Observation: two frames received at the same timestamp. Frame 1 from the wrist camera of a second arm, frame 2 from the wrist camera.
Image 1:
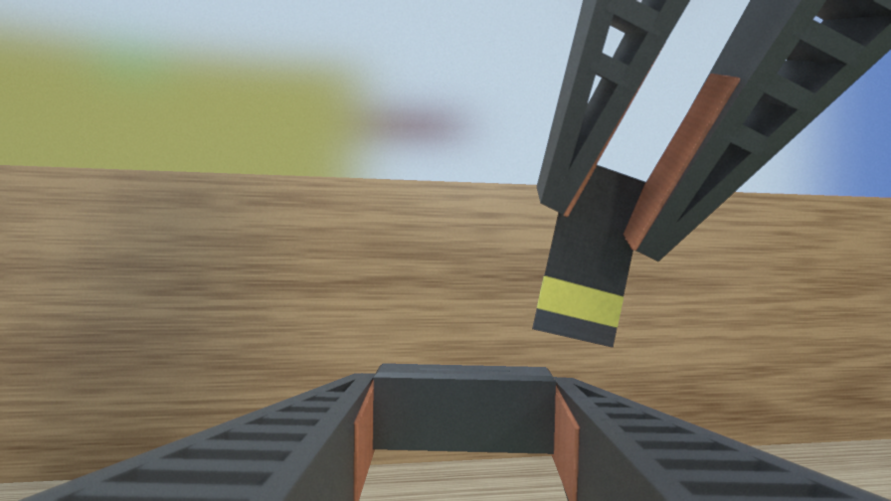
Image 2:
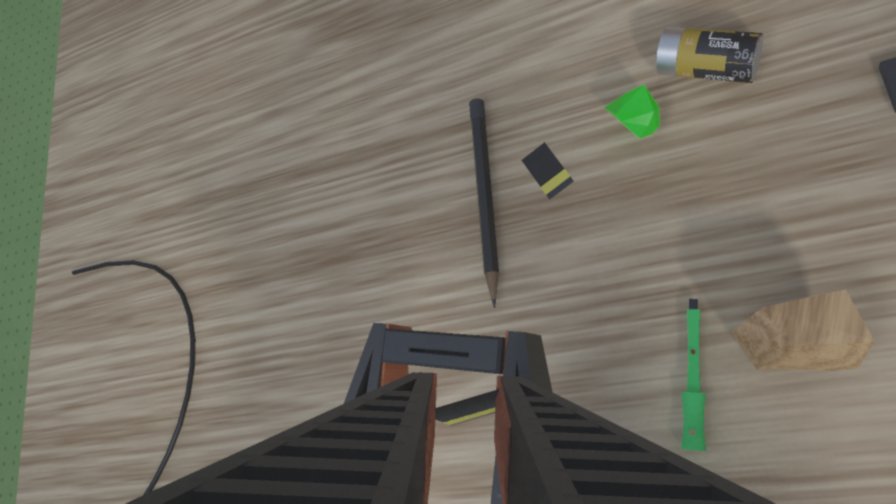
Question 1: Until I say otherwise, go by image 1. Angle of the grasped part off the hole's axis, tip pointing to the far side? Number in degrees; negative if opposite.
-8
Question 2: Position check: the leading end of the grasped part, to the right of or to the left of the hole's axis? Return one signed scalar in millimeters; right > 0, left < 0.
21.4
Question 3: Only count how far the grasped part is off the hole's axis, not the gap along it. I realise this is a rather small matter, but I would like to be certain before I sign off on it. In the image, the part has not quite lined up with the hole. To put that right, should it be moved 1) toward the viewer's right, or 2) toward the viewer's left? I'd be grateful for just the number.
2
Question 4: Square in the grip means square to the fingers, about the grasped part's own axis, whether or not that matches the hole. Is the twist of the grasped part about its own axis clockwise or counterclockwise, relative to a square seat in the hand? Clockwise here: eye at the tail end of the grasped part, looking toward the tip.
Counterclockwise
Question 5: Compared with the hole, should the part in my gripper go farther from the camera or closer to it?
It should go farther from the camera.
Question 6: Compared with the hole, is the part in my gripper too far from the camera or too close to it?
It's too close to the camera.
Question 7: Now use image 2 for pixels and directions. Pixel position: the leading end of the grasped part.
(486, 415)
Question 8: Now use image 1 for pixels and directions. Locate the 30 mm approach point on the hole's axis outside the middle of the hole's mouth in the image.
(467, 227)
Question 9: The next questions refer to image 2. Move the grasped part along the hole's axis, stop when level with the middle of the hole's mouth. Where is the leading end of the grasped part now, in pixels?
(500, 414)
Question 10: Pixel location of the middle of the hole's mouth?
(437, 352)
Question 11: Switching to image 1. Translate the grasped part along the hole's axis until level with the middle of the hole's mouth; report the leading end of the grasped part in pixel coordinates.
(572, 390)
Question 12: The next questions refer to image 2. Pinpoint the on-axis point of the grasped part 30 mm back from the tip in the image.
(462, 402)
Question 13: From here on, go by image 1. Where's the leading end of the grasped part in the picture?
(573, 338)
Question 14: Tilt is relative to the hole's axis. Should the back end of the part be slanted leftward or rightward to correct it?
It should be slanted leftward.
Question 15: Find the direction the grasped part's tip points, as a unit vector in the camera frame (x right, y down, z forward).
[-0.23, 0.97, -0.07]
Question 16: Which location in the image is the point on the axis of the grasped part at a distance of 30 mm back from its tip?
(606, 184)
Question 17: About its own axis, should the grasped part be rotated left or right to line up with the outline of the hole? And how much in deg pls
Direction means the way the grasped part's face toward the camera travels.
Left, 23°
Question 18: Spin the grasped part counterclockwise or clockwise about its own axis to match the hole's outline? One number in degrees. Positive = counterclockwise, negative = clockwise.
-23
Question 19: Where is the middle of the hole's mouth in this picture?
(464, 370)
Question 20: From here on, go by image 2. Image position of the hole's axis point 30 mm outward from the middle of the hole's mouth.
(383, 343)
